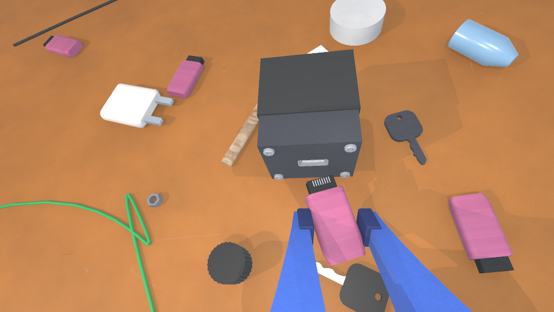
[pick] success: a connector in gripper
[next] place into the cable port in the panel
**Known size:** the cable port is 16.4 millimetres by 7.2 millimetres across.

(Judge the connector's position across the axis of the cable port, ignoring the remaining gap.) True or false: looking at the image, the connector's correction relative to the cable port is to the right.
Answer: False

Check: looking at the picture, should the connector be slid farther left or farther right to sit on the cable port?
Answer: Farther left

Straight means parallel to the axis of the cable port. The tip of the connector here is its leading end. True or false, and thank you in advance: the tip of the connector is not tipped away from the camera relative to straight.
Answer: True

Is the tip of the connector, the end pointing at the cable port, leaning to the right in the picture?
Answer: No

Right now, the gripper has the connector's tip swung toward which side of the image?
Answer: Left

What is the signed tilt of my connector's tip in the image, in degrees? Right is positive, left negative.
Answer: -16°
